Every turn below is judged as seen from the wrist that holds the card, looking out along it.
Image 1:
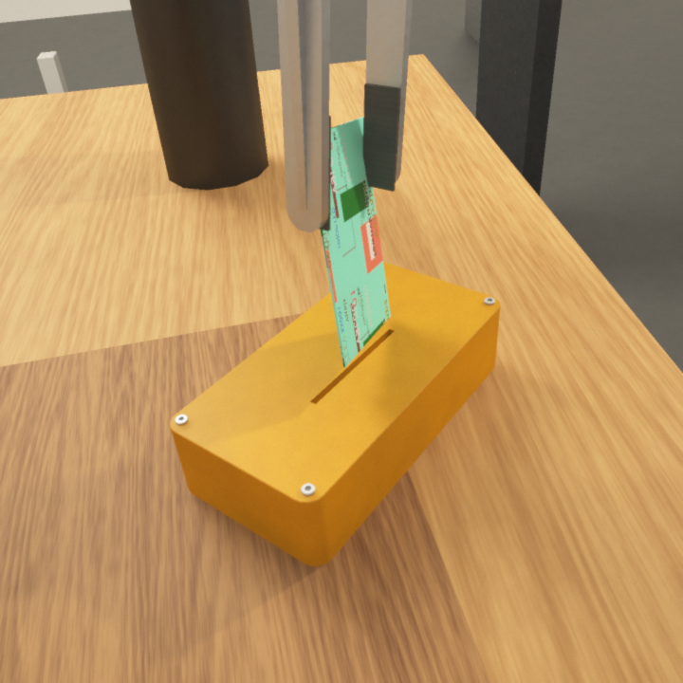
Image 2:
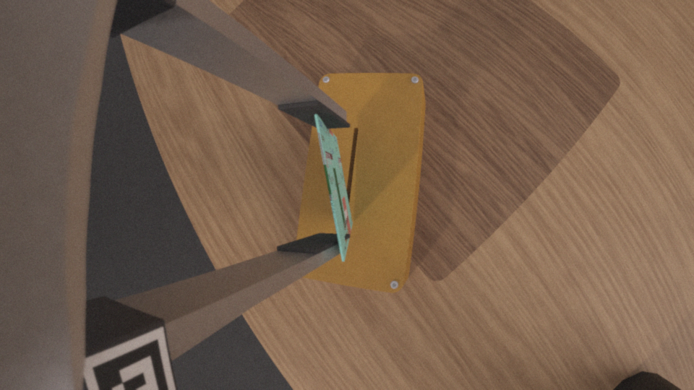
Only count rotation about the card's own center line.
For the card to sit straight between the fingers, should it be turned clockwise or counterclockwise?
clockwise
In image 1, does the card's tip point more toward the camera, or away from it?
away
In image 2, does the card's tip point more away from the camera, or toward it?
away
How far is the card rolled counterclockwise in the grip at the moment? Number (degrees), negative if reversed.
+10
